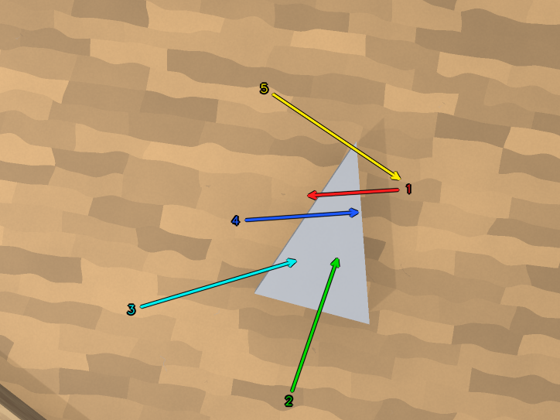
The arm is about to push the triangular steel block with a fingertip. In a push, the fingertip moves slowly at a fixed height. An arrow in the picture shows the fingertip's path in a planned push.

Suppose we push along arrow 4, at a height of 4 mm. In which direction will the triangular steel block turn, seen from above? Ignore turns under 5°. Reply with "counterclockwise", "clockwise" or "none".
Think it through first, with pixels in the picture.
The push goes from (246, 220) to (357, 212).
In the picture, it goes mostly right.
The center of mass is at (324, 252).
The push's line passes above the center of mass.
Pushing right, above the center of mass, turns it clockwise.
Answer: clockwise
